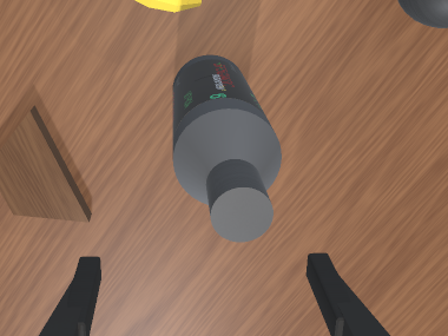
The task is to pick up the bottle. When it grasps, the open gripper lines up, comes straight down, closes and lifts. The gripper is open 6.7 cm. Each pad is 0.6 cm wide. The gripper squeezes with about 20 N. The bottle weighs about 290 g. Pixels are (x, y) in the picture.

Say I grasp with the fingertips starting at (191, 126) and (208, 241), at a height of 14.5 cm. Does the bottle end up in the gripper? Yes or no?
No
